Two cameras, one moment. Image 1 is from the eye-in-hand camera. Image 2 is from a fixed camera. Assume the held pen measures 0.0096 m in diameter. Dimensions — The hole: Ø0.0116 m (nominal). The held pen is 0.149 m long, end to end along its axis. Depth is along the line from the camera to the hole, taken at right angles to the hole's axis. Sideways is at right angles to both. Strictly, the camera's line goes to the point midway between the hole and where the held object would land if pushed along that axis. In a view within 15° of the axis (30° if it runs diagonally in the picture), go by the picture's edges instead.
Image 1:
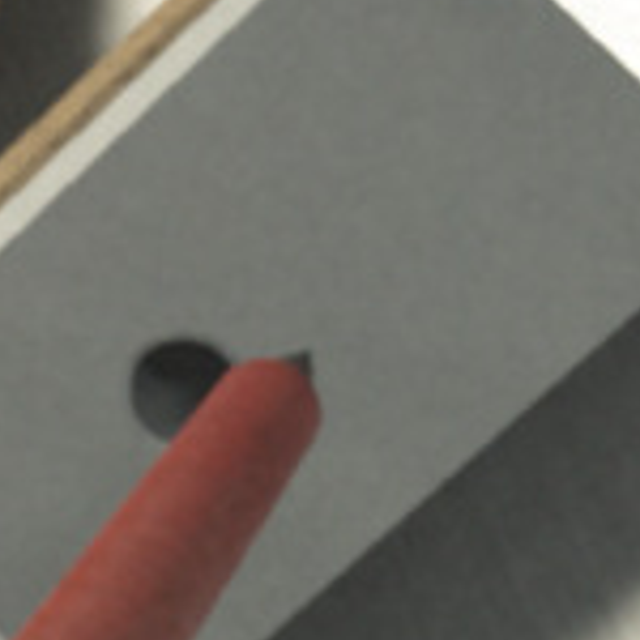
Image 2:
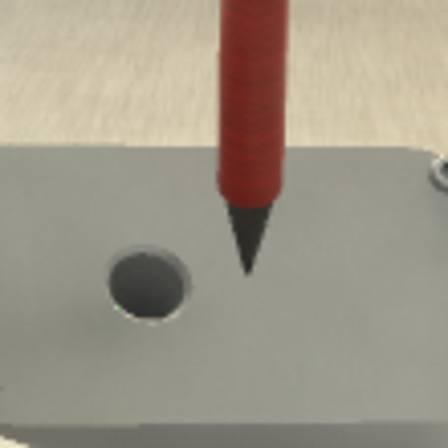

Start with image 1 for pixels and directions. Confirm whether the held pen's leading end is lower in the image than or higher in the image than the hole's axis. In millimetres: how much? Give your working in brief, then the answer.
Leading end at (306, 354), hole at (185, 395)
Gap along the axis ≈ 8.6 mm
Pushed straight in, it lands at (299, 334)
Its miss has a component of 66.7 px toward the top of the picture
Scale that way ≈ 9.39 px/mm
Offset = 66.7 / 9.39 = 7.1 mm
=> Higher, 7.1 mm
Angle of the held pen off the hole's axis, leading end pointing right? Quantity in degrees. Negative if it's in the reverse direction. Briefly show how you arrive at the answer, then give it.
Leading end at (306, 354)
50 mm back along its center line: (202, 503)
If it were straight, that would be at (361, 504)
The difference has a component of 157.8 px left
At about 13.0 px/mm, that's 157.8 / 13.0 = 12.1 mm
Its back end leans asin(12.1 / 50) = 14° that way, so its leading end points right
=> 14
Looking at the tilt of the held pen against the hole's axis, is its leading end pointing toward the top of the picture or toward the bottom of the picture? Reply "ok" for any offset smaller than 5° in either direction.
ok
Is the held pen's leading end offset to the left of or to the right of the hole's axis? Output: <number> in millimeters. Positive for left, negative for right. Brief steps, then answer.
Leading end at (306, 354), hole at (185, 395)
Gap along the axis ≈ 8.6 mm
Pushed straight in, it lands at (299, 334)
Its miss has a component of 113.0 px right
Scale that way ≈ 9.9 px/mm
Offset = 113.0 / 9.9 = 11.4 mm
=> -11.4
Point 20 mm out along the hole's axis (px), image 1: (192, 448)
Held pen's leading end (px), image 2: (247, 273)
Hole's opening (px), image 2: (147, 283)
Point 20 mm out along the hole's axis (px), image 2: (175, 214)
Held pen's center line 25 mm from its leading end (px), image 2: (250, 164)
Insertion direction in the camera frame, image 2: [-0.18, 0.55, 0.82]
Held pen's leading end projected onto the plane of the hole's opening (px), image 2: (234, 301)
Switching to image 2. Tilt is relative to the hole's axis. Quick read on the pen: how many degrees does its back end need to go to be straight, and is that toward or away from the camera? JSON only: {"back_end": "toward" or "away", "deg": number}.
{"back_end": "toward", "deg": 3}
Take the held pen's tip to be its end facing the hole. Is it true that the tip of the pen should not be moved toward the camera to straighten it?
Yes
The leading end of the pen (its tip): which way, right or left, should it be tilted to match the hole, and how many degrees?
Left, 14°
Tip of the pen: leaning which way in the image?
Right
